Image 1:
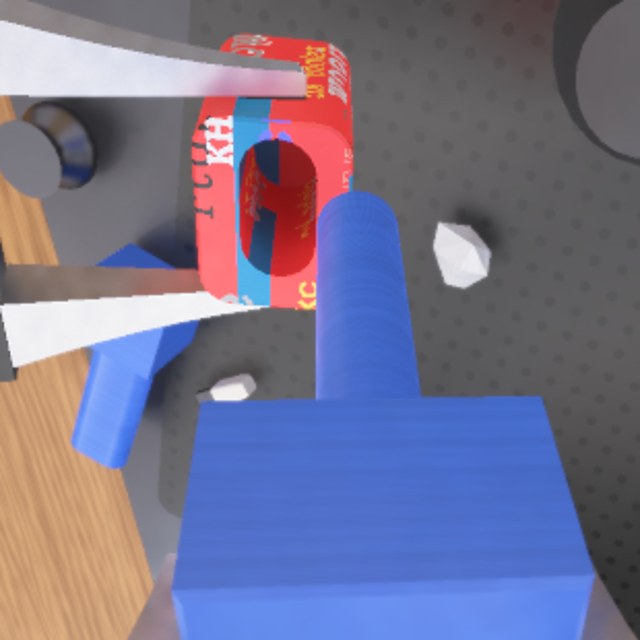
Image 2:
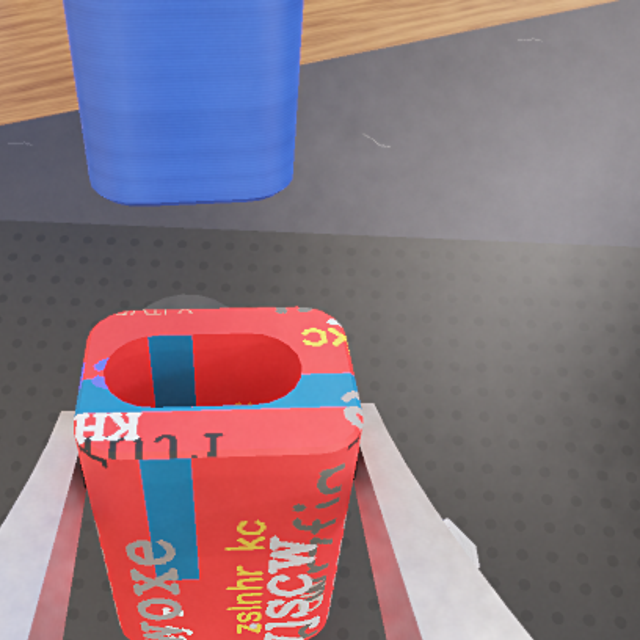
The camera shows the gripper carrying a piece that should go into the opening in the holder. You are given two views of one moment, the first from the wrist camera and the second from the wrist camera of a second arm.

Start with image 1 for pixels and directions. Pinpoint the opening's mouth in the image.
(278, 211)
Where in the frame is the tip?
(357, 262)
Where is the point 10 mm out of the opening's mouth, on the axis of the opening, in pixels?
(275, 230)
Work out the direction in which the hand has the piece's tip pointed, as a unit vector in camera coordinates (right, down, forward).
[-0.10, -0.67, 0.74]
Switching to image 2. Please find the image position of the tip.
(192, 181)
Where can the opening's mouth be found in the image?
(203, 368)
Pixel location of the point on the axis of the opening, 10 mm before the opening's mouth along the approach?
(201, 321)
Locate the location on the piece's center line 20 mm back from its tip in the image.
(186, 48)
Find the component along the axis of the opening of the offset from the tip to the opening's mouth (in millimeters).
24.0 mm
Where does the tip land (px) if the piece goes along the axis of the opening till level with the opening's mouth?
(198, 302)
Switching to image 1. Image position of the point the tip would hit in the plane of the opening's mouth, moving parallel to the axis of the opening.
(356, 213)
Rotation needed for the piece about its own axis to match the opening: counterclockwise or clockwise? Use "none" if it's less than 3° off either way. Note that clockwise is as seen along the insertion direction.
clockwise
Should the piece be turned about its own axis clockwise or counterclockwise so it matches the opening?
clockwise
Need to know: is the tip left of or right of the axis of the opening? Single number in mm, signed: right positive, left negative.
17.6
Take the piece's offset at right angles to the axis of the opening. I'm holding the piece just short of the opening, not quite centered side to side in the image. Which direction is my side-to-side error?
Rightward.
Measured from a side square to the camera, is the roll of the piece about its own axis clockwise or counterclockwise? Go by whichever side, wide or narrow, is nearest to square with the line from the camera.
clockwise
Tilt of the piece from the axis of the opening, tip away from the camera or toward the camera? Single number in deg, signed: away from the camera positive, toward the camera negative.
0
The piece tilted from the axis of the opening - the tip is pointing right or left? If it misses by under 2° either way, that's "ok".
ok
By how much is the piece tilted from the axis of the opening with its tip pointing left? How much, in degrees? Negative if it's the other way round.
1
